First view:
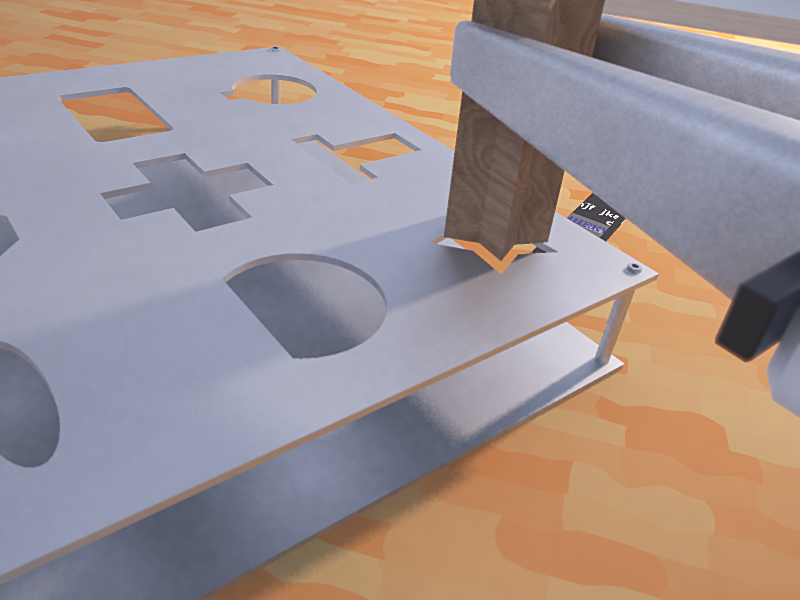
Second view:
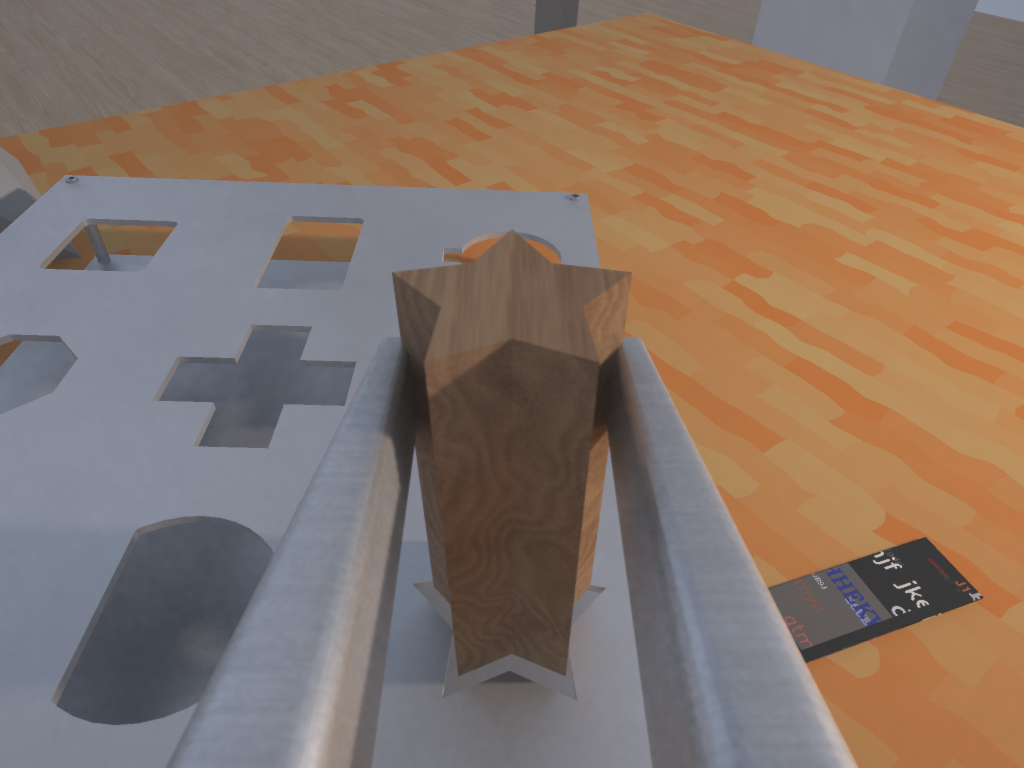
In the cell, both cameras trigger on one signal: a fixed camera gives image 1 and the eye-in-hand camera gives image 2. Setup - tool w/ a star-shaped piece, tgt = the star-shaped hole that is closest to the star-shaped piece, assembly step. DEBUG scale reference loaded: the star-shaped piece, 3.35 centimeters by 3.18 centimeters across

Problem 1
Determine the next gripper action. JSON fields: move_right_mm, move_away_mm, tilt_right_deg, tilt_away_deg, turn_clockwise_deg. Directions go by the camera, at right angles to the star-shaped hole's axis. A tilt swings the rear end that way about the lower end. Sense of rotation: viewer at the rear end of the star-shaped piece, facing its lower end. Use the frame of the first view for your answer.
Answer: {"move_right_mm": -0.3, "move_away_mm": -0.3, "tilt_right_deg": 1, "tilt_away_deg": 2, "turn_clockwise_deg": 0}
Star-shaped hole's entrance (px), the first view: (491, 236)
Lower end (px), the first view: (493, 230)
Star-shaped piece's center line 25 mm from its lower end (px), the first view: (506, 160)
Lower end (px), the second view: (511, 609)
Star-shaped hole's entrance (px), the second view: (509, 614)
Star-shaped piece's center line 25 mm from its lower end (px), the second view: (511, 536)
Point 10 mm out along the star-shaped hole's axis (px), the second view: (511, 587)
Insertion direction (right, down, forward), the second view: [-0.04, 0.75, 0.66]
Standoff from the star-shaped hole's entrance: 1.9 mm
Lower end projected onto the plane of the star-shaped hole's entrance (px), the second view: (511, 614)
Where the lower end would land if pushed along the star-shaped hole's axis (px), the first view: (492, 235)
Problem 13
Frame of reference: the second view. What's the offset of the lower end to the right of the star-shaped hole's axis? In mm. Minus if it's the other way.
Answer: 0.4
